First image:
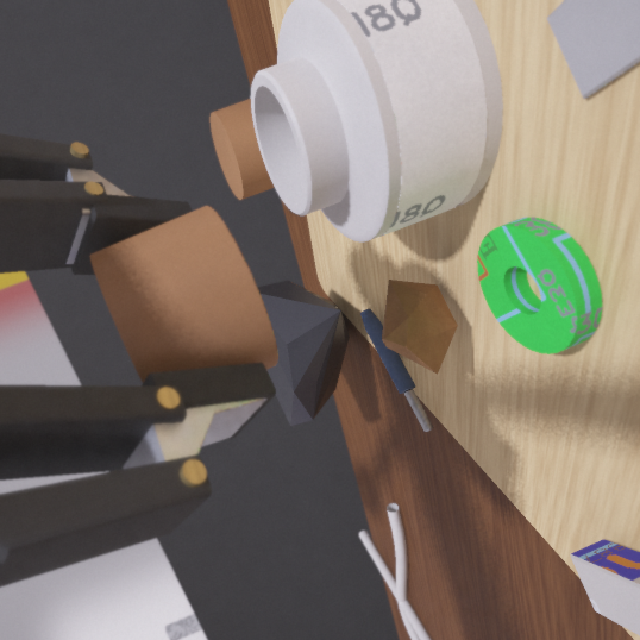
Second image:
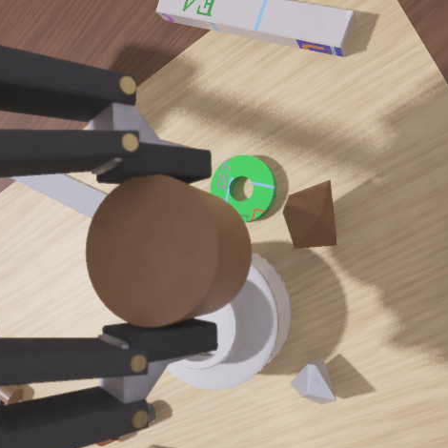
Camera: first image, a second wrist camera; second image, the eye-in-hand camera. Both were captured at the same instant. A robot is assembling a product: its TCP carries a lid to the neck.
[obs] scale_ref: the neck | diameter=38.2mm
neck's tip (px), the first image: [277, 147]
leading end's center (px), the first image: [240, 286]
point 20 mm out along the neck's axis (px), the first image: [206, 173]
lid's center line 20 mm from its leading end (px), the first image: [167, 318]
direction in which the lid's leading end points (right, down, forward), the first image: [0.91, -0.40, 0.09]
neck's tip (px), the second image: [193, 323]
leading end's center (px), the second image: [192, 253]
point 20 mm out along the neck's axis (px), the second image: [170, 332]
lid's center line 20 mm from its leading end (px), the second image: [164, 251]
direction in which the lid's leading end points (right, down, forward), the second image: [0.40, 0.02, 0.91]
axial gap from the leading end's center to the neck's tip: 23.2 mm
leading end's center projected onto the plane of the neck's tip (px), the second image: [217, 252]
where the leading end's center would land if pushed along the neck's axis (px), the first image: [324, 254]
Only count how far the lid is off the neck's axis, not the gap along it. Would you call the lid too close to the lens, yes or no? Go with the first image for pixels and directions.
Yes
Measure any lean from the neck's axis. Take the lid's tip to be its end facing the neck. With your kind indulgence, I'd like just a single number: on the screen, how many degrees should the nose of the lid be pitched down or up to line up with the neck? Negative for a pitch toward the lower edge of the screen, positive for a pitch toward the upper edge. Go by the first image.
-2°
